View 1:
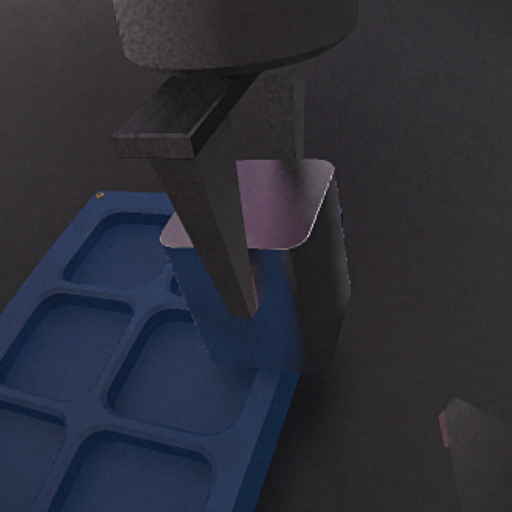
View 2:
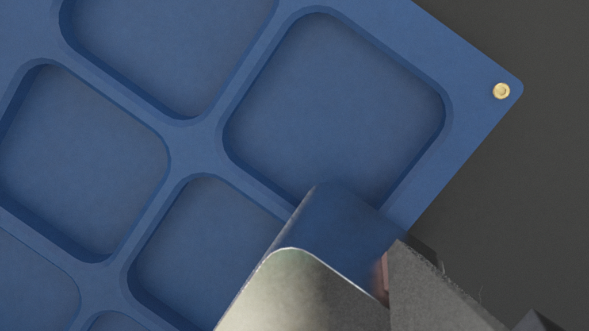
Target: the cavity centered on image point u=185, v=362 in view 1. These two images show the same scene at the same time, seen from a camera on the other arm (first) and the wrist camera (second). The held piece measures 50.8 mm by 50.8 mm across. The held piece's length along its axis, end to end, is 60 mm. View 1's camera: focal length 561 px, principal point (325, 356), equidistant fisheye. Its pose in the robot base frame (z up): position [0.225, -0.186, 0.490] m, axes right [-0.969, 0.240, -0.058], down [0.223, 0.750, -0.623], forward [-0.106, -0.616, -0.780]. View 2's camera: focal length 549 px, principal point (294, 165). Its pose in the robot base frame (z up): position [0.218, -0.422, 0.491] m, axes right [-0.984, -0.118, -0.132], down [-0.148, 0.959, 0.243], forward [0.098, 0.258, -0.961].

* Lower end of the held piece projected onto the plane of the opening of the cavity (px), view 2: (342, 274)
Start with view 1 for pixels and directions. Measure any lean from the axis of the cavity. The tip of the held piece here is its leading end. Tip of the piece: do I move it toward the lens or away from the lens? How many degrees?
Away from the lens, 2°
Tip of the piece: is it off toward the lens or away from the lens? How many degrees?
Toward the lens, 2°
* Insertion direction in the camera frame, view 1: [0.06, 0.62, 0.78]
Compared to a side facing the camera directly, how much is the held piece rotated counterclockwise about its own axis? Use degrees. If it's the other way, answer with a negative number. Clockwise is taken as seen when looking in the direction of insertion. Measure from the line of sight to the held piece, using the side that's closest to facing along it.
-27
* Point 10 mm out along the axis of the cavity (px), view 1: (179, 346)
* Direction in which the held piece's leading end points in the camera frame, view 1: [0.12, 0.63, 0.77]
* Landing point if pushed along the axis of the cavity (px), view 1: (281, 323)
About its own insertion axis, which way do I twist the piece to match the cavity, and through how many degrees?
Clockwise, through 2 degrees.
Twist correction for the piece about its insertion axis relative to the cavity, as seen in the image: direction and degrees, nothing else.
clockwise 2°
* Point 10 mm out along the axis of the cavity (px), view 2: (213, 290)
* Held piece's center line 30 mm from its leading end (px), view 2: (331, 320)
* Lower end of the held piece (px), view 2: (342, 276)
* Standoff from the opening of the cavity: 1.9 mm
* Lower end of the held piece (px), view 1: (281, 320)
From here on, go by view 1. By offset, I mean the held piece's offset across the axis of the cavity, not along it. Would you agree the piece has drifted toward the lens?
No
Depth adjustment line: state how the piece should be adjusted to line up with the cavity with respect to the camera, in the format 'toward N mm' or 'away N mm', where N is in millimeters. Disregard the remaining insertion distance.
toward 5.8 mm
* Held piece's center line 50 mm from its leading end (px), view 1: (255, 222)
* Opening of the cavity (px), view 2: (221, 277)
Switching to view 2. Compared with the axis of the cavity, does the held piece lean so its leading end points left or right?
Right
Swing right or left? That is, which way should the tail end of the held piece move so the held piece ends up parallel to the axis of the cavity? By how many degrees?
Right, 4 deg
